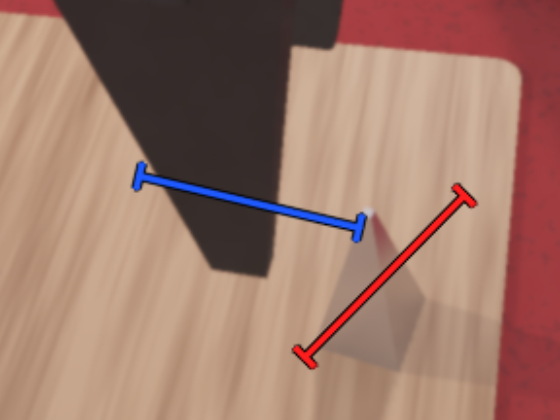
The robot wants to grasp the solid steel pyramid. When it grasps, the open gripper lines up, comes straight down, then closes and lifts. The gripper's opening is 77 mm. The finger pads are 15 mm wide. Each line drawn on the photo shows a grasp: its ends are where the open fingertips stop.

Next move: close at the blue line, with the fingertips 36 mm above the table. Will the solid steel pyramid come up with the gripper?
No
